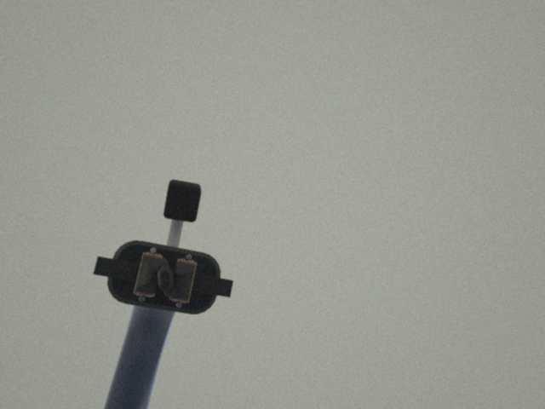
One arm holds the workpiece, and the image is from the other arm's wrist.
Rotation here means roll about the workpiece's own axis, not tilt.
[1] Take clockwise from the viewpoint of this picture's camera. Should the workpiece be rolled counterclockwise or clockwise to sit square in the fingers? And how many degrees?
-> 17 degrees clockwise
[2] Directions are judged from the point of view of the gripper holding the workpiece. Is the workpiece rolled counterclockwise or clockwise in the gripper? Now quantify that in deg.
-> 17 degrees clockwise
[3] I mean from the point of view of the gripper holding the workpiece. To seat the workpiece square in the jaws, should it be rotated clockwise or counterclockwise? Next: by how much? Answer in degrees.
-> 17 degrees counterclockwise
